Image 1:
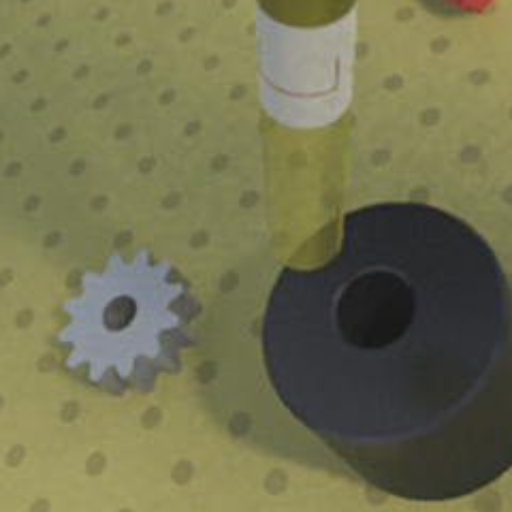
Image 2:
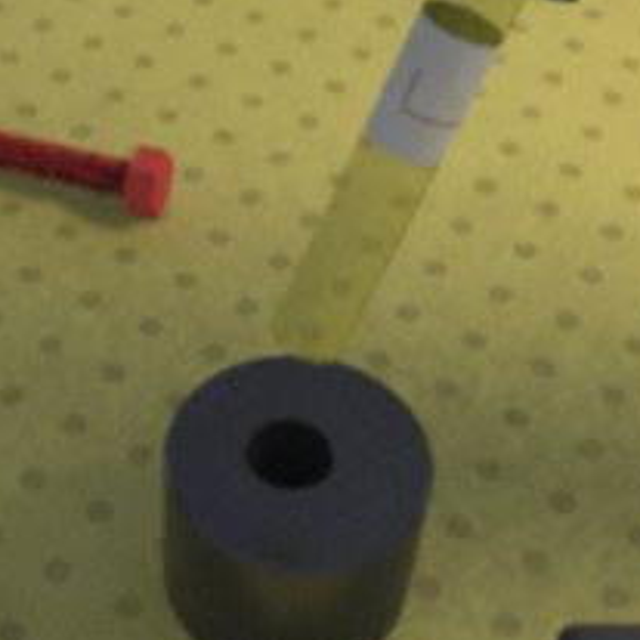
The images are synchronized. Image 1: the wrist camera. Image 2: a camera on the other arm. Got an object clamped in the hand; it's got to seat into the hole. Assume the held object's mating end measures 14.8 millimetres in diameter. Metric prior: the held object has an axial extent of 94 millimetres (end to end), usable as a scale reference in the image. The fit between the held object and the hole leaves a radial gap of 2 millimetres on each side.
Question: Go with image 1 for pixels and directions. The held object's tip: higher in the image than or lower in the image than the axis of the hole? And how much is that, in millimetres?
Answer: Lower, 2.9 mm
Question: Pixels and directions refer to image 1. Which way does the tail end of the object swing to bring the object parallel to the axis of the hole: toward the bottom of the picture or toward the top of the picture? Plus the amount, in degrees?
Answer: Down, 2°
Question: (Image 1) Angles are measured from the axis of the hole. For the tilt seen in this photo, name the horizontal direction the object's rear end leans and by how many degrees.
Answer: Right, 21°
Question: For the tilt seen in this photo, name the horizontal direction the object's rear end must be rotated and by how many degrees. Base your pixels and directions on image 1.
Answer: Left, 21°
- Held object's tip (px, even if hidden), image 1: [304, 239]
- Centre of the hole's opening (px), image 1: [373, 307]
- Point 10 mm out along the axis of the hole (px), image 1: [359, 288]
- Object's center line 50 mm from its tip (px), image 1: [305, 77]
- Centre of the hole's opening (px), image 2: [290, 451]
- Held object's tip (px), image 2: [304, 341]
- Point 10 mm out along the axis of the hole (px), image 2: [293, 422]
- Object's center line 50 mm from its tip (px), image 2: [412, 123]
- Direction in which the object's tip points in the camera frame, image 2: [-0.32, 0.74, 0.59]
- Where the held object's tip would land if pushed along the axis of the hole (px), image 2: [290, 463]
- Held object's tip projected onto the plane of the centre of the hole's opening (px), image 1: [367, 319]
